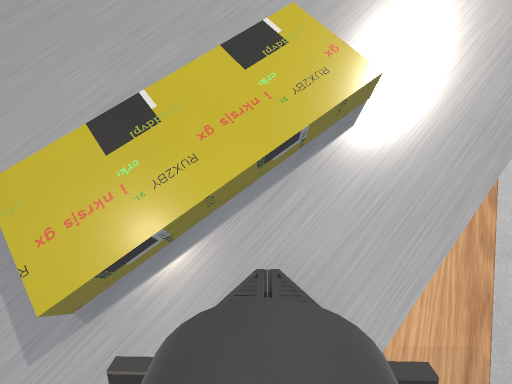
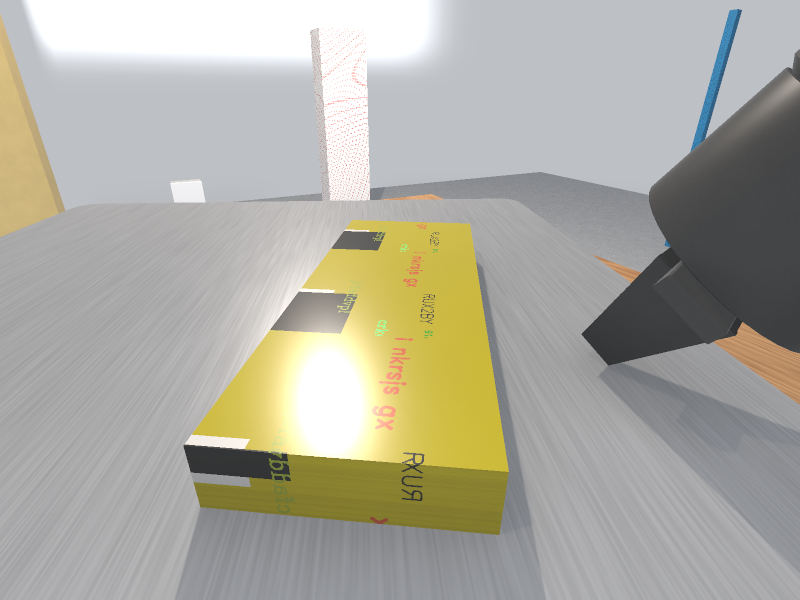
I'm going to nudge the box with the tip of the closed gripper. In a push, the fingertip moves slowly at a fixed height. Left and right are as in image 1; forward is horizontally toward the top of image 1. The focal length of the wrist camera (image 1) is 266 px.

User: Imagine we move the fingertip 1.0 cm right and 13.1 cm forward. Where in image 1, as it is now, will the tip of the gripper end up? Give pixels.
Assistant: (279, 78)

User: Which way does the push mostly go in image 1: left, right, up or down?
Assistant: up

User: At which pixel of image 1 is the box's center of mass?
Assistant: (198, 135)

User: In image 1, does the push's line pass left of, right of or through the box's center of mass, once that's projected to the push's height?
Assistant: Right of it

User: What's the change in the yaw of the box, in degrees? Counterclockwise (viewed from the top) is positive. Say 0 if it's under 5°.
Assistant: 24
